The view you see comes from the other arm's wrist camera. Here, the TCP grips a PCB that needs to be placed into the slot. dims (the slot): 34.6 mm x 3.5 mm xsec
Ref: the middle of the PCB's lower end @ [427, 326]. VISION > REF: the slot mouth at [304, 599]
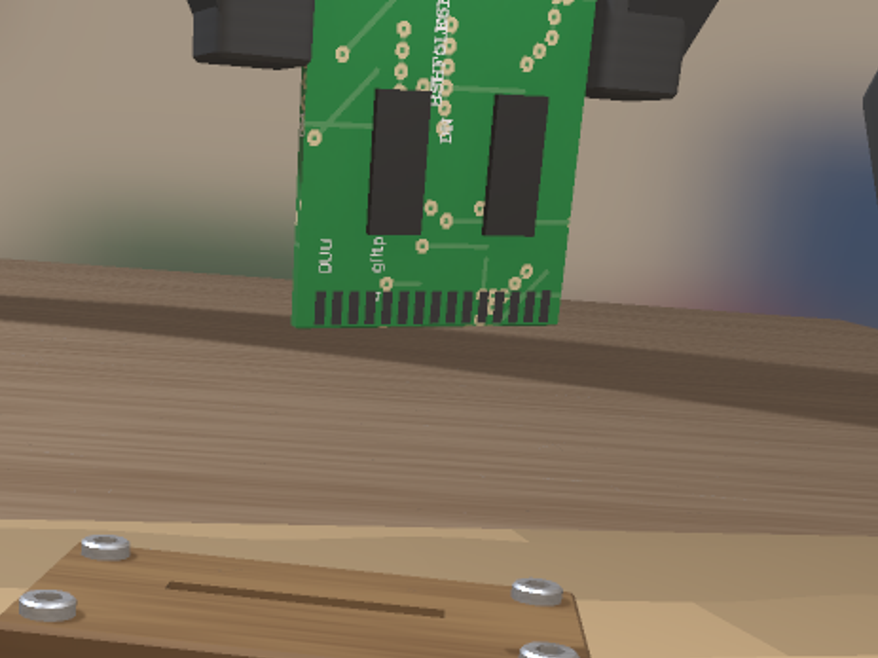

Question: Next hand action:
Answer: Swing the PCB's upper end 2.7 degrees farther from the camera, pivoting on its leading end. Turn it 26.1 degrees clockwise, as seen from its upper end. Move the PCB 12 mm left. Then push it straight in.

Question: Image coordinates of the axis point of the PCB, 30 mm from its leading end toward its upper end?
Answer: [451, 34]

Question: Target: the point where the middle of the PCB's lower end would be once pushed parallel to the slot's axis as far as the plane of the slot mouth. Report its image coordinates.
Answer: [397, 606]

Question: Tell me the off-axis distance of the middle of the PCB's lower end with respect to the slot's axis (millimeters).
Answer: 12 mm
